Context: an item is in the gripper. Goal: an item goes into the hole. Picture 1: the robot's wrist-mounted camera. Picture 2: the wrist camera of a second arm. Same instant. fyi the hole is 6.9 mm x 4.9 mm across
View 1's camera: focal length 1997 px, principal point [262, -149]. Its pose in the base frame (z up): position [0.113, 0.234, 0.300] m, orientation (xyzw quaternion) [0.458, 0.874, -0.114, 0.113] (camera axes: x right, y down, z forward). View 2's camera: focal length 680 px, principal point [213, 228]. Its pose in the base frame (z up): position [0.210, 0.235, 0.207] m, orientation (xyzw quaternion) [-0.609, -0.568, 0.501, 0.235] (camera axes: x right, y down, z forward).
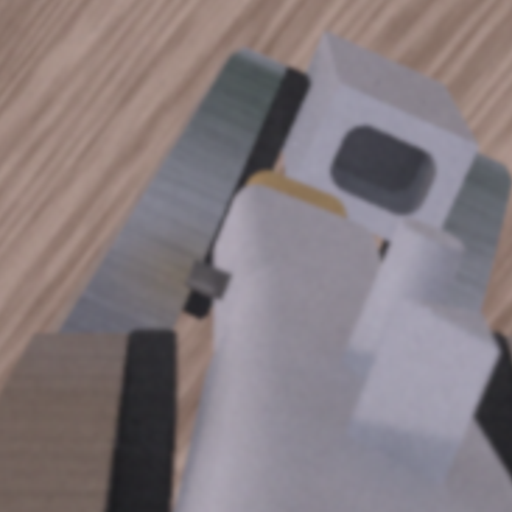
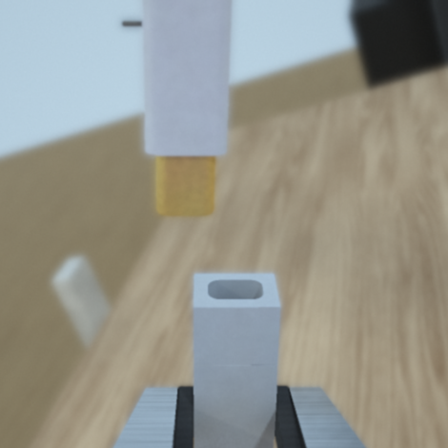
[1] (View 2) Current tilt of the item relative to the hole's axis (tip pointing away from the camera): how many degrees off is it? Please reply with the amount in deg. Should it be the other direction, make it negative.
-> +1
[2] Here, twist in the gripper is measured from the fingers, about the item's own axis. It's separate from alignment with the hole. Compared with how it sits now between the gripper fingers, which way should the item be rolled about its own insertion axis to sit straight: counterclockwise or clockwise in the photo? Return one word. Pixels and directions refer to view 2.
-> counterclockwise
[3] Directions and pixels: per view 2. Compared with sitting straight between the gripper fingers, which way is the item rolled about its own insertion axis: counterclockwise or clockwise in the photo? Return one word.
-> clockwise
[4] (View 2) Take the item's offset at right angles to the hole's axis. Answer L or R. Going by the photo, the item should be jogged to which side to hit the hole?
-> R
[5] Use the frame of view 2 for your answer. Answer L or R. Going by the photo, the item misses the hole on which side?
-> L
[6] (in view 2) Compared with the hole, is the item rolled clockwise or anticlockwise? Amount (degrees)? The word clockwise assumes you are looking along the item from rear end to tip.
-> anticlockwise, 2°
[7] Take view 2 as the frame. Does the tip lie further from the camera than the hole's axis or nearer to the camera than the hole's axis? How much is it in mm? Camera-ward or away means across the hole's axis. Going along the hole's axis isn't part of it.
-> nearer, 3 mm
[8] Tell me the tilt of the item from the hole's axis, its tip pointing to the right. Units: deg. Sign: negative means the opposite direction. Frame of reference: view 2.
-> -1
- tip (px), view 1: [289, 216]
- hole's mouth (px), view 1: [383, 170]
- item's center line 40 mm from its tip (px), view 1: [327, 467]
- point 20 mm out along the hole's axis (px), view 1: [408, 246]
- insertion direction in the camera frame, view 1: [-0.01, -0.06, 1.00]
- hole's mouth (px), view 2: [235, 289]
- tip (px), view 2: [185, 208]
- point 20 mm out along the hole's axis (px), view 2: [238, 133]
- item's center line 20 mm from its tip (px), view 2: [186, 25]
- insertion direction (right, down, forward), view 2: [0.00, 0.91, 0.42]
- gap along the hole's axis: 12 mm
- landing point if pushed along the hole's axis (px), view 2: [186, 301]
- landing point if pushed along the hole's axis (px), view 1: [285, 173]
